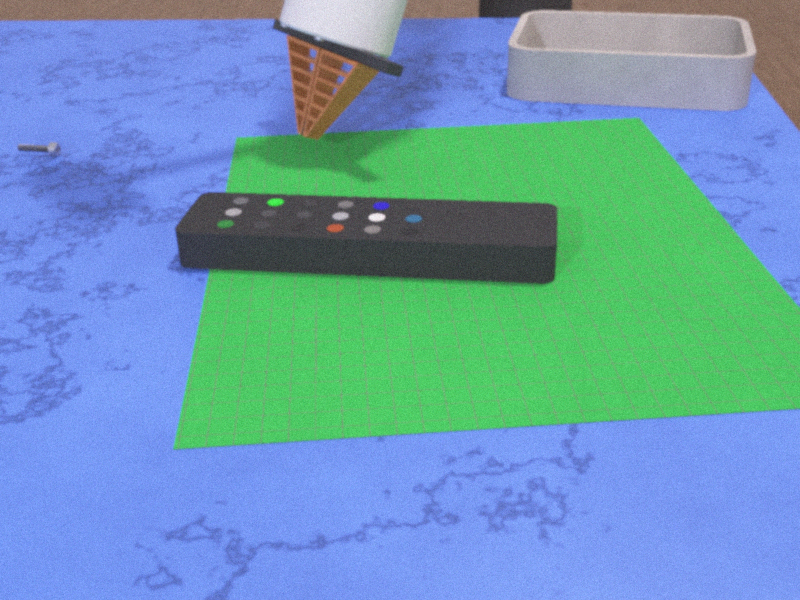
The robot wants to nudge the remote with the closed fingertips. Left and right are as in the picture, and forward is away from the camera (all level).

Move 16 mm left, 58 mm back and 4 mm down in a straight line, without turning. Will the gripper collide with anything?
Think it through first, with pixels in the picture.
Path of the gripper's tip: (307, 136) to (265, 187)
Height above the table: 12 mm to 8 mm
Nothing is in the way.
Answer: No.
